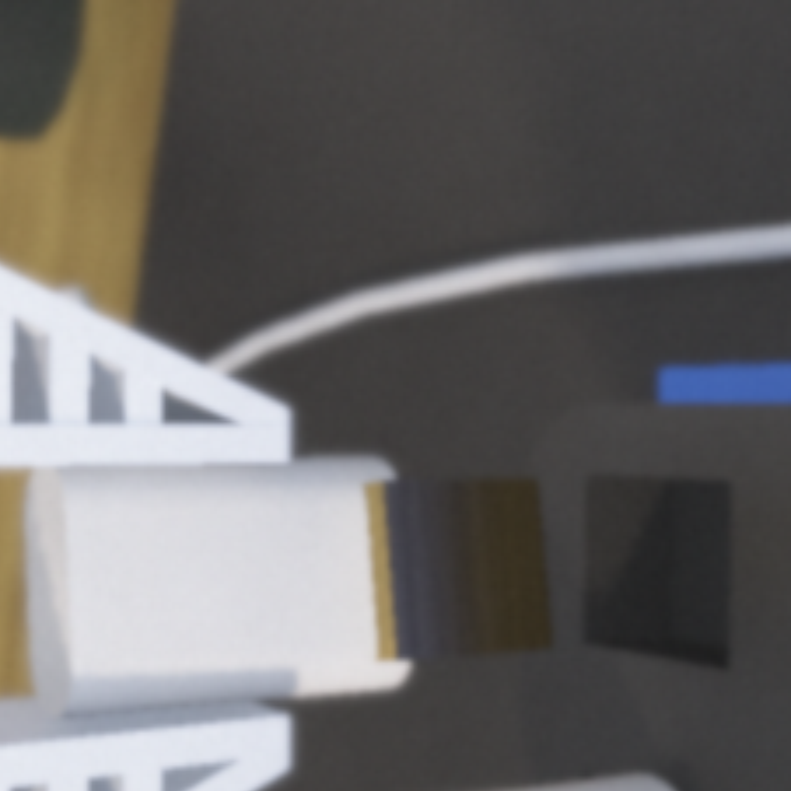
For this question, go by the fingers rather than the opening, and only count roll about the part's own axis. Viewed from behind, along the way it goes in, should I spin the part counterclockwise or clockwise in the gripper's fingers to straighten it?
clockwise

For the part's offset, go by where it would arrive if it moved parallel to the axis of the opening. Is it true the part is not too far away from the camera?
No

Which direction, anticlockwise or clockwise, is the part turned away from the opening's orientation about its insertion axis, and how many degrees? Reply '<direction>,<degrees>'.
anticlockwise,8

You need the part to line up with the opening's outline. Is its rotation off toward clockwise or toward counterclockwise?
It's off toward counterclockwise.

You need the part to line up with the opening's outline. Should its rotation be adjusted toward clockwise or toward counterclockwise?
It should be adjusted toward clockwise.

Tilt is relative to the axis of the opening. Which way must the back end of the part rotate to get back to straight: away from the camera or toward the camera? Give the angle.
Toward the camera, 5°

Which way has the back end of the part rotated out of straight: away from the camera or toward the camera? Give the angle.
Away from the camera, 5°

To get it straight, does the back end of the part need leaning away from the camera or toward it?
Toward the camera
